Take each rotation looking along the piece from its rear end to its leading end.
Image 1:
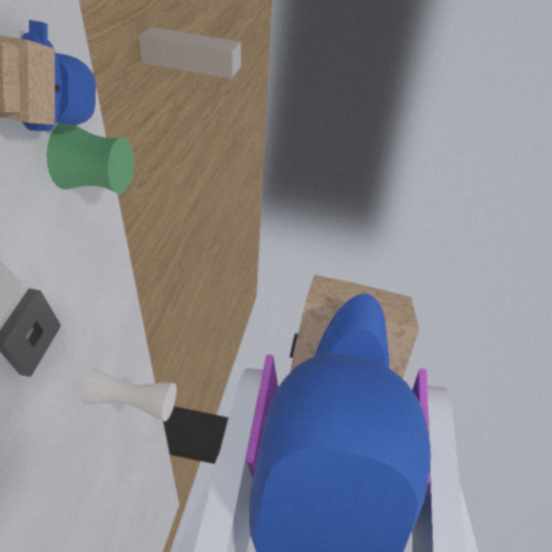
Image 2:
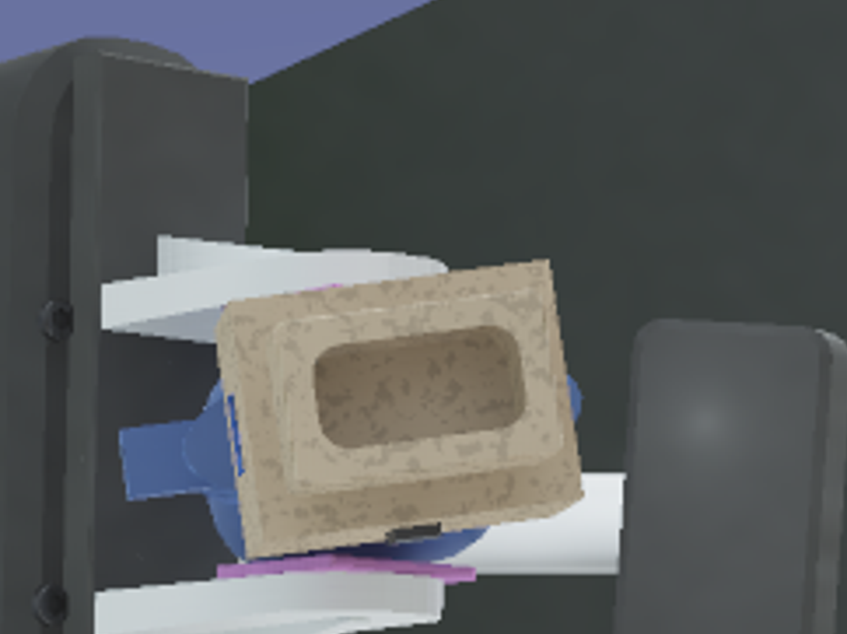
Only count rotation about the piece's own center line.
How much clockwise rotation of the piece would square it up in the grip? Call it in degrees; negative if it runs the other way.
-9

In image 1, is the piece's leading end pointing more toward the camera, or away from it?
Away
